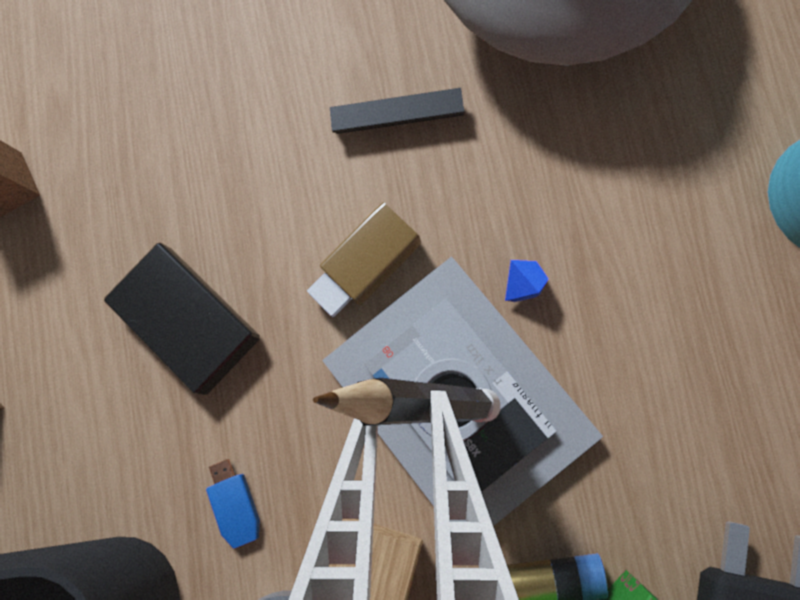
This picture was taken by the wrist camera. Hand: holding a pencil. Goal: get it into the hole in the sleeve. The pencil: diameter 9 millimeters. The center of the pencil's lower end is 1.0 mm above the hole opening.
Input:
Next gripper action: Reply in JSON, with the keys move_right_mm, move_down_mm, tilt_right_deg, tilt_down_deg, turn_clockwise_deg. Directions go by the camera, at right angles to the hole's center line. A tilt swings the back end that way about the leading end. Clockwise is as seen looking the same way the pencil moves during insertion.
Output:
{"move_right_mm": -9.6, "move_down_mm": -1.6, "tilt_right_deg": 15, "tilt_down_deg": -1, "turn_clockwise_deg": 0}

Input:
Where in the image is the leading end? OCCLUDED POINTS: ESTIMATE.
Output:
(485, 405)

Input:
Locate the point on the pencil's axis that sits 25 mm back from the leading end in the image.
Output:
(461, 404)

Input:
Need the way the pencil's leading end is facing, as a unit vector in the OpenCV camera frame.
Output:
[0.35, 0.14, 0.92]

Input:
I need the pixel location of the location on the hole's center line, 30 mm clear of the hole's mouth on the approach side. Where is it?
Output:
(446, 396)

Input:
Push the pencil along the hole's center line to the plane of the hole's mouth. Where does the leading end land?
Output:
(485, 405)
